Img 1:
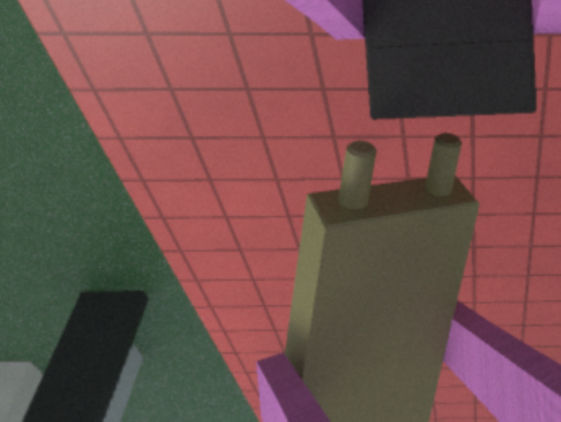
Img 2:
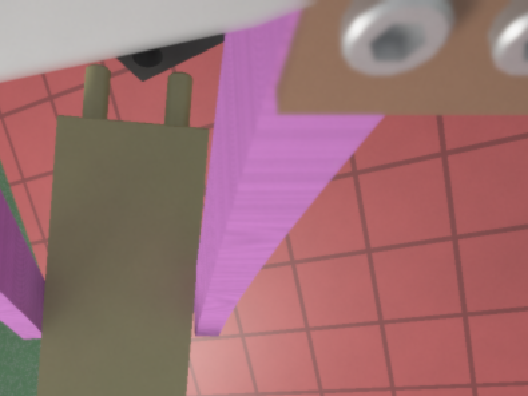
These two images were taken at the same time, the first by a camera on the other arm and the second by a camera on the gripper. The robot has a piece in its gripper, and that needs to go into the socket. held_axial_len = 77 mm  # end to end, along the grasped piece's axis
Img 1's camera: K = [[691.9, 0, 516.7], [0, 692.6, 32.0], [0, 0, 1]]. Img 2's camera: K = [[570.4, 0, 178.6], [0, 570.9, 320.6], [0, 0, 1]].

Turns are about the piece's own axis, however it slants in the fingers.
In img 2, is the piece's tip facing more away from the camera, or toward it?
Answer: Away
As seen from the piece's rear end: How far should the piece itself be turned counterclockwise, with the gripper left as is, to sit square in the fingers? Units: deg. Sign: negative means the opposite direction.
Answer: -1
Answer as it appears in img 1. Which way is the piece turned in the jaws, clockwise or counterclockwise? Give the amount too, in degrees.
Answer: 1° clockwise
